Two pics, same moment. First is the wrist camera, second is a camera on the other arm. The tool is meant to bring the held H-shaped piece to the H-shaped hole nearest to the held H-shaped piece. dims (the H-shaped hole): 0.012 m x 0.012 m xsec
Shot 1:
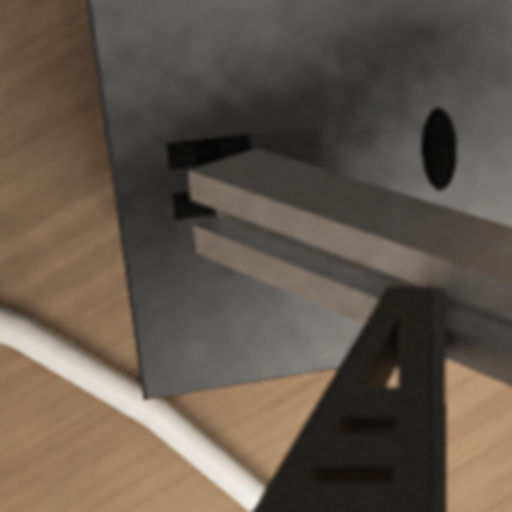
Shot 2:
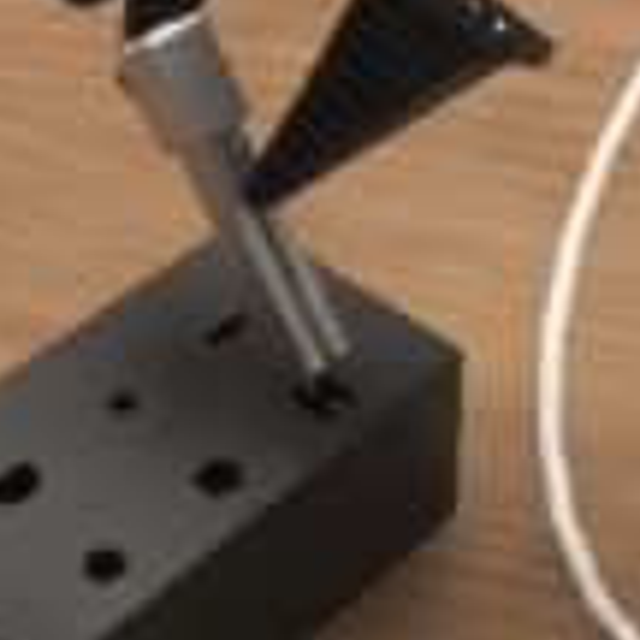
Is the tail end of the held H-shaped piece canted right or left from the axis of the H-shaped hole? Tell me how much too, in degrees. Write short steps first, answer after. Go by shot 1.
Leading end at [227, 200]
30 mm back along its center line: [385, 257]
If it were straight, that would be at [245, 292]
The difference has a component of 147.1 px right
At about 8.79 px/mm, that's 147.1 / 8.79 = 16.7 mm
Its tail end leans asin(16.7 / 30) = 34° that way, so its leading end points left
Answer: Right, 34°

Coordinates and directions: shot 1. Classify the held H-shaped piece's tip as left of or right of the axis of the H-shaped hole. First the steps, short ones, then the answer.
Leading end at [227, 200], H-shaped hole at [212, 177]
Gap along the axis ≈ 10.6 mm
Pushed straight in, it lands at [223, 175]
Its miss has a component of 10.7 px right
Scale that way ≈ 7.05 px/mm
Offset = 10.7 / 7.05 = 1.5 mm
Answer: Right

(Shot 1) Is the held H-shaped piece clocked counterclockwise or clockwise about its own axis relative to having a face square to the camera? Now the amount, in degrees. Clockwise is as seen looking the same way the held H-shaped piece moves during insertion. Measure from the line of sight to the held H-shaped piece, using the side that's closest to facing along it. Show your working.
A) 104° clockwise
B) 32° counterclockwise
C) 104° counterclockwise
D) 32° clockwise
Across its leading end, its midline runs from [224, 159] to [231, 239]
Square to the camera, that would run from [243, 160] to [212, 240]
So it's rolled about 32° counterclockwise
Answer: B

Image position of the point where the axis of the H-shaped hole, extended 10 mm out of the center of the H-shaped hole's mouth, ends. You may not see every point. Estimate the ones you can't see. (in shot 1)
[216, 200]

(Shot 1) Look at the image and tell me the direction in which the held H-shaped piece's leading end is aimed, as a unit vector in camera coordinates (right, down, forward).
[-0.75, -0.19, 0.63]

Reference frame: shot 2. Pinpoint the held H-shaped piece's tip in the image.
[317, 362]

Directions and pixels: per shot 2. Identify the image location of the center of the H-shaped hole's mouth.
[323, 396]

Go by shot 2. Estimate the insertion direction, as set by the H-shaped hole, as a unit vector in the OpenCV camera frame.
[0.00, 0.71, 0.71]

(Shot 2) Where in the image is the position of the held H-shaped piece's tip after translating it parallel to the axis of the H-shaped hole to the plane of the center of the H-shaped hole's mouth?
[318, 393]
